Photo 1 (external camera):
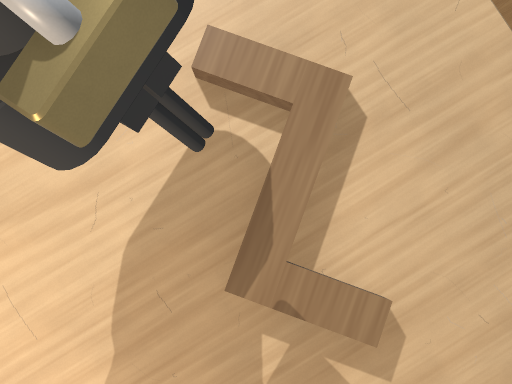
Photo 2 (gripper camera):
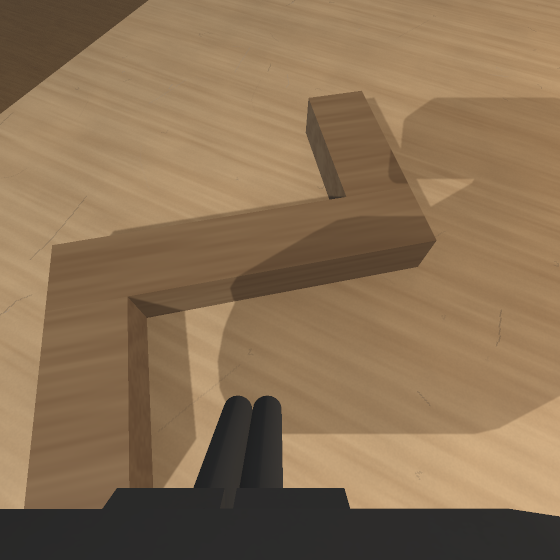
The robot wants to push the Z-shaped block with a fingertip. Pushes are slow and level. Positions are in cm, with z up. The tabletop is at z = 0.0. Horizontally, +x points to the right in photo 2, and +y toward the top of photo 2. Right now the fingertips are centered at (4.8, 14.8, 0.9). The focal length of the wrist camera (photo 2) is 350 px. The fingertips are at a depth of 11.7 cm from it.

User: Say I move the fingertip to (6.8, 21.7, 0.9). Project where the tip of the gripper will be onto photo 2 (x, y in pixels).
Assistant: (303, 242)

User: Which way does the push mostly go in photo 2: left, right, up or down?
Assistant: up

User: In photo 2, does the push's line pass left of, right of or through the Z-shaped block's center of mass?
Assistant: Right of it

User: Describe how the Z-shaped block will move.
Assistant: It slides, and turns counterclockwise by about 5° (seen from above).

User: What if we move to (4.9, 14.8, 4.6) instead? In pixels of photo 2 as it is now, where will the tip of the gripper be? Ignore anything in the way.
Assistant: (245, 394)
